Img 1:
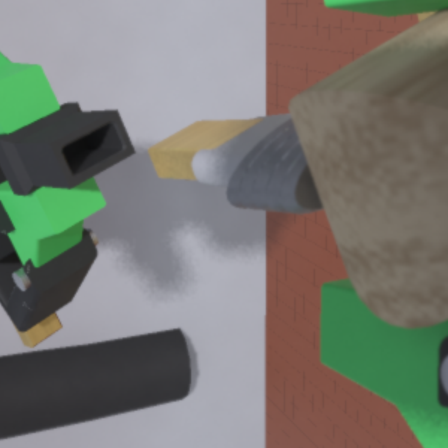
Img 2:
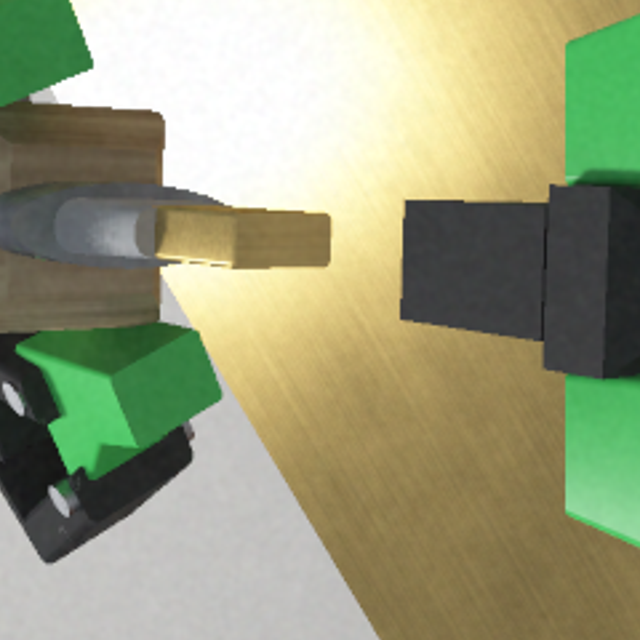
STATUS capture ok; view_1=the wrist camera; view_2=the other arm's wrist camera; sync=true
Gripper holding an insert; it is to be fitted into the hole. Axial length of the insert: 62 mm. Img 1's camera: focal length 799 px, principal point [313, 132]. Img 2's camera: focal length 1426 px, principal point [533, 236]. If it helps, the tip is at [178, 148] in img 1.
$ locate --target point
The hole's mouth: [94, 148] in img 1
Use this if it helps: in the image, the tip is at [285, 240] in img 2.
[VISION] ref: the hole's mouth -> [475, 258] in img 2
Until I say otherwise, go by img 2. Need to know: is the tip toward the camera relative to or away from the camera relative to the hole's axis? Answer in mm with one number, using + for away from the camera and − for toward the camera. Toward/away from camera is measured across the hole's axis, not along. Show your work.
Img 2: tip at [285, 240], hole at [475, 258]
Img 1: tip at [178, 148], hole at [94, 148]
Let g be the gap along the axis, d the offset away from img 2's camera, and s the offset downward in img 2
s ≈ 0.1 mm
In img 2 it looks 17.3 mm out along the axis: 0.66 g - 0.75 d = 17.3
In img 1 it looks 12.5 mm out along the axis: 0.47 g + 0.75 d - 0.46 s = 12.5
Solving: g = 26.4 mm, d = 0.2 mm
Answer: 0.2
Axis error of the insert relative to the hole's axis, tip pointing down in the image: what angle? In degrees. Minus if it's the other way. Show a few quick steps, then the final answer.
Tip at [285, 240]
50 mm back along its center line: [42, 217]
If it were straight, that would be at [43, 216]
The difference has a component of 0.4 px down in the image
At about 8.64 px/mm, that's 0.4 / 8.64 = 0.0 mm
Its tail end leans asin(0.0 / 50) = 0° that way
Answer: 0
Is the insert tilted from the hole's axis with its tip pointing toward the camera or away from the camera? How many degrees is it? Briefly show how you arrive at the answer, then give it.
Tip at [285, 240]
50 mm back along its center line: [42, 217]
If it were straight, that would be at [43, 216]
The difference has a component of 0.9 px toward the camera
At about 8.3 px/mm, that's 0.9 / 8.3 = 0.1 mm
Its tail end leans asin(0.1 / 50) = 0° that way
Answer: 0°
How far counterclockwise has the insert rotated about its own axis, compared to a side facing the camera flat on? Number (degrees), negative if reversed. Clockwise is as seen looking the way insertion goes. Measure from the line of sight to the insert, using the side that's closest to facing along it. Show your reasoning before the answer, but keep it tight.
Across its tip, its midline runs from [284, 267] to [286, 213]
Square to the camera, that would run from [282, 267] to [287, 213]
So it's rolled about 5° clockwise
Answer: -5
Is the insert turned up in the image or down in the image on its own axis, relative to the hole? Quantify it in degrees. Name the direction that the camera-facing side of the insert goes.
0°
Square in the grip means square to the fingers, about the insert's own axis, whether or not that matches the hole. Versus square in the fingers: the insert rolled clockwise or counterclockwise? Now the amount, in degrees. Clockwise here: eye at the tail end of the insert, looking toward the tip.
25° counterclockwise
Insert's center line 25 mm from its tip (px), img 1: [284, 150]
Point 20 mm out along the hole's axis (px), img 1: [155, 149]
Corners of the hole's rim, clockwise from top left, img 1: [62, 148], [113, 121], [125, 148], [74, 176]
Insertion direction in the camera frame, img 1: [-0.69, 0.01, 0.73]
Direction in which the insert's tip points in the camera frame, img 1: [-0.68, 0.01, 0.73]
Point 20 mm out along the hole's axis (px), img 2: [325, 243]
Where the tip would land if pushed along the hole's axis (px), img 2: [477, 259]
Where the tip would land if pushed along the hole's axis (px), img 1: [95, 147]
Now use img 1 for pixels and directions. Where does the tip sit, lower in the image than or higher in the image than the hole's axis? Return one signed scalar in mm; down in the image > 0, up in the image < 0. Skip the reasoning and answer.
-0.1
